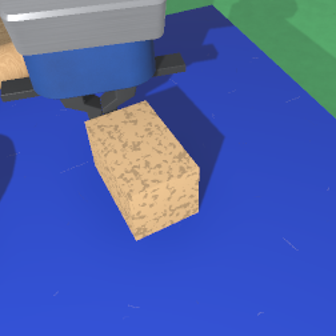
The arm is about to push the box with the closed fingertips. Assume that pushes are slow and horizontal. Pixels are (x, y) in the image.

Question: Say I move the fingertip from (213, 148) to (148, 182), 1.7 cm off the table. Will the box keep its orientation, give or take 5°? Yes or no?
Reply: No

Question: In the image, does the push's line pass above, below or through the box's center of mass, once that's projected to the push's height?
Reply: Below it

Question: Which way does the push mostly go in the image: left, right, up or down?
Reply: left
